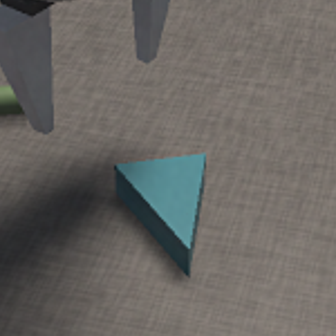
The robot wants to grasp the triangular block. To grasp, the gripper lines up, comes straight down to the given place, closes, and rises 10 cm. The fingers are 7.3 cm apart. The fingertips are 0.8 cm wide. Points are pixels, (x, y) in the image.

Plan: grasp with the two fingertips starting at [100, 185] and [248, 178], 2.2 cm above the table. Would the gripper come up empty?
Yes.
